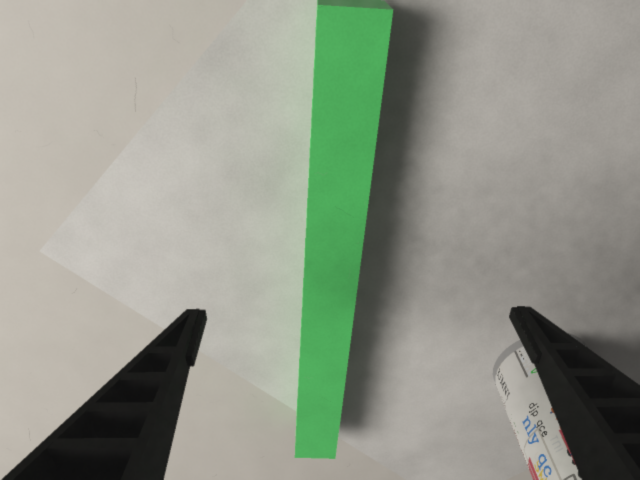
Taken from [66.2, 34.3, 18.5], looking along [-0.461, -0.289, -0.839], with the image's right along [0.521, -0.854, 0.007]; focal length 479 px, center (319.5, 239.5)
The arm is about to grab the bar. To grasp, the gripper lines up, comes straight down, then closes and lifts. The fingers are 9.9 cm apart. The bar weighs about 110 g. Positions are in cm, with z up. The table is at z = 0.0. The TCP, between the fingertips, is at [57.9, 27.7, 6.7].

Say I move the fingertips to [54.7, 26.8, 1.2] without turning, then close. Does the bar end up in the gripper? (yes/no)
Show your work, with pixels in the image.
Open fingertips: [219, 286] and [435, 284]
Their height above the table: 1.2 cm
Way in: clear.
The fingers overlap it by 1.1 cm from their tips.
Width at the pads: 2.3 cm
Once gripped, the pads press on it head-on.
Weight: about 110 g
Center of mass: [328, 284], 0.0 cm horizontally from the middle of where it's gripped
The pads can hold that.
Answer: yes

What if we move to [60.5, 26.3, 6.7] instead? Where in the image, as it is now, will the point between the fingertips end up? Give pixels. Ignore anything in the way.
[444, 276]

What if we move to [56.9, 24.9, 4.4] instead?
[399, 318]

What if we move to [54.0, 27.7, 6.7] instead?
[298, 381]

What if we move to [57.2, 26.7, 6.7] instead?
[370, 338]
